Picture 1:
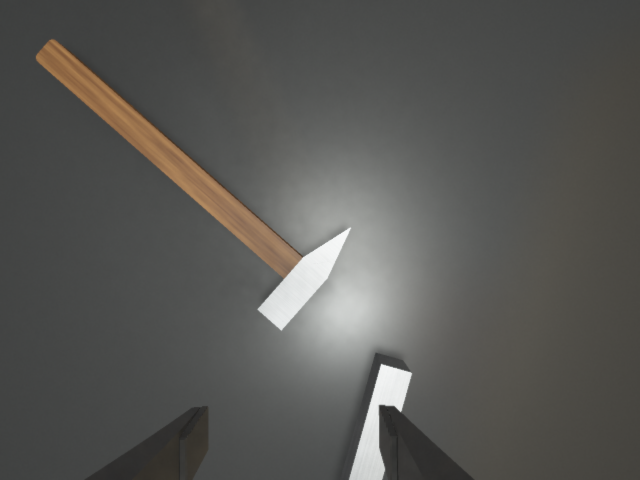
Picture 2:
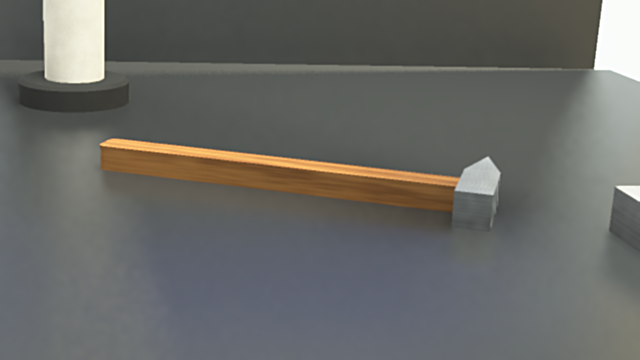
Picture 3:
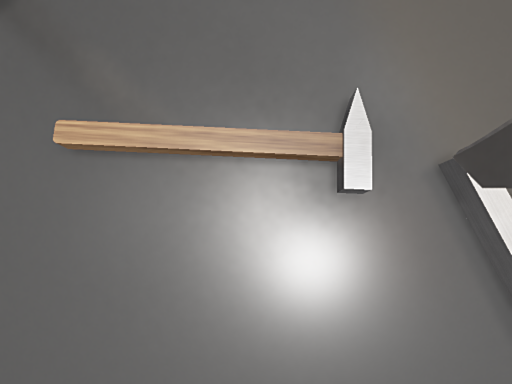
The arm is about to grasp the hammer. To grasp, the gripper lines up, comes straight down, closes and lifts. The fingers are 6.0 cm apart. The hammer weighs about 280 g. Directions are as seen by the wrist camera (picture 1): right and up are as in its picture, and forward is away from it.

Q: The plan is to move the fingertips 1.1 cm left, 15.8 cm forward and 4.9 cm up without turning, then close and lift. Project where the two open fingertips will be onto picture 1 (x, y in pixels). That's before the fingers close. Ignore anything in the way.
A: [254, 262] and [332, 261]

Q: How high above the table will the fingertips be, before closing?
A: -1.4 cm

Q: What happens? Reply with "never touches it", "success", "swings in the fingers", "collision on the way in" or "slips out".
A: collision on the way in
